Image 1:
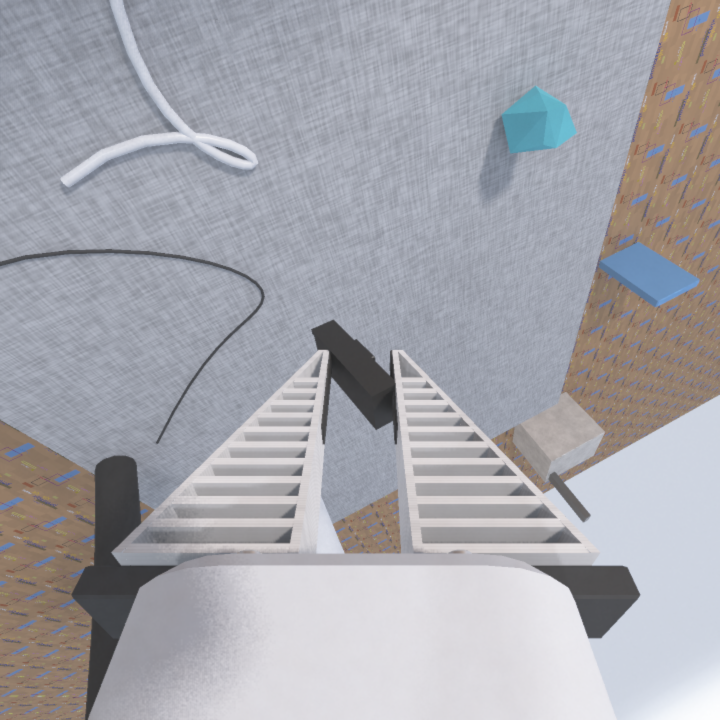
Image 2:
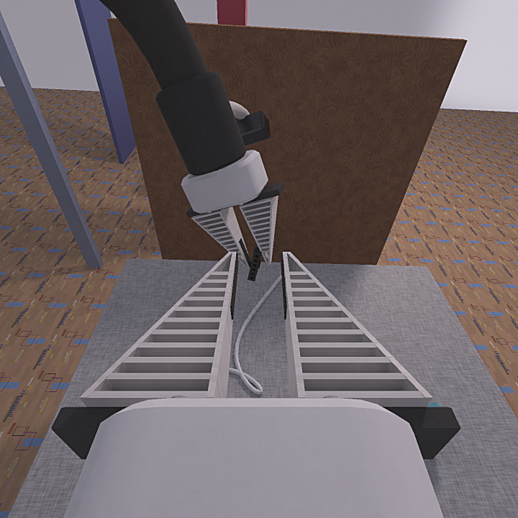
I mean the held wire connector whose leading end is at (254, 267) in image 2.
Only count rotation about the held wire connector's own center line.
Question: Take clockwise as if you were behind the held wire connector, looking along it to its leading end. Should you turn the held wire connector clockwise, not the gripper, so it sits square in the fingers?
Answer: yes

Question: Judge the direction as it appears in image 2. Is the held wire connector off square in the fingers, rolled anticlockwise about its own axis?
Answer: no

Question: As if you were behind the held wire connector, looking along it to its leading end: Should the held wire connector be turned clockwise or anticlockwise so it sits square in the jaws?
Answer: clockwise
